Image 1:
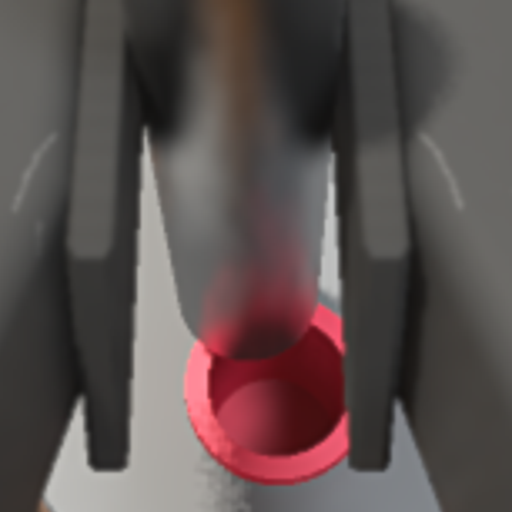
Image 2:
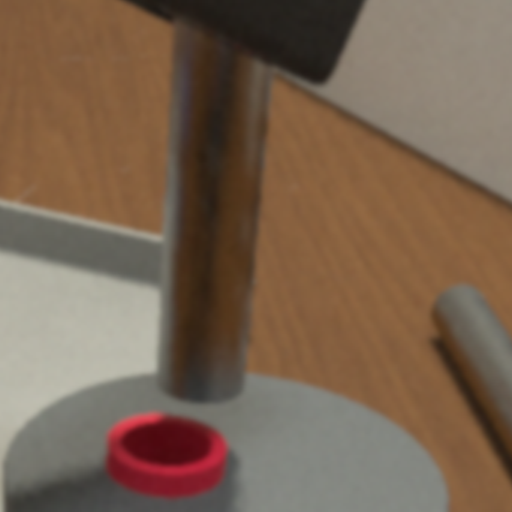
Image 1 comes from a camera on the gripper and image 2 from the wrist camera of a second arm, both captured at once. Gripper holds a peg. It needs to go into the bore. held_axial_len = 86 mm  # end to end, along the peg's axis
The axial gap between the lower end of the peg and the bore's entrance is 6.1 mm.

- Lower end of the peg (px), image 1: (247, 291)
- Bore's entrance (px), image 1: (278, 384)
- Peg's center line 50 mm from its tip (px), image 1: (238, 98)
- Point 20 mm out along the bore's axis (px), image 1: (282, 334)
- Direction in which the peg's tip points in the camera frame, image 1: [0.03, 0.39, 0.92]
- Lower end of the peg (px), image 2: (200, 383)
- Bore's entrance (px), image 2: (166, 443)
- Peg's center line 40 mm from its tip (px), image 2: (221, 80)
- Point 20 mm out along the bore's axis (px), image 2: (176, 304)
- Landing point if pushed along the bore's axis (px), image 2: (196, 423)
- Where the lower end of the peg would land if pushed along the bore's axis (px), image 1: (247, 307)
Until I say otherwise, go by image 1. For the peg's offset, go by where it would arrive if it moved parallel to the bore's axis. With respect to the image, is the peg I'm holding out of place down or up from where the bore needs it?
up
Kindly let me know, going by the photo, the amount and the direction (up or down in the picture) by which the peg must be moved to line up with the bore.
Down, 6.9 mm
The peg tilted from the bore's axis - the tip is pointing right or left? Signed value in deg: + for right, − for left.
1
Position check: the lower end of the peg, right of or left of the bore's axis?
Left
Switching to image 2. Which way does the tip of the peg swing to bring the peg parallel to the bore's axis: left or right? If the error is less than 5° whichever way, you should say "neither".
neither
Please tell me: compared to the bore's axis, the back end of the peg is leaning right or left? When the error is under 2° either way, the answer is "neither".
neither
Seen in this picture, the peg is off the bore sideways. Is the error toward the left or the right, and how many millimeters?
Toward the right, 3.9 mm
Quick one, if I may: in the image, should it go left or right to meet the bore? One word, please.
left
